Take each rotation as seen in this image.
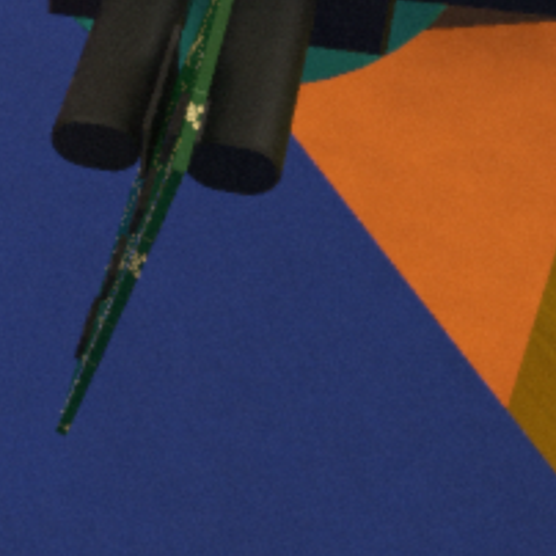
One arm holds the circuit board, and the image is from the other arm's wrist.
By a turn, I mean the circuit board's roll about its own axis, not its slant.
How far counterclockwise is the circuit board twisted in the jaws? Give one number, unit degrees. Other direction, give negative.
-13
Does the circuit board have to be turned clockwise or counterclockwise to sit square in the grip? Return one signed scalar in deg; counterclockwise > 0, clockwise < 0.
13
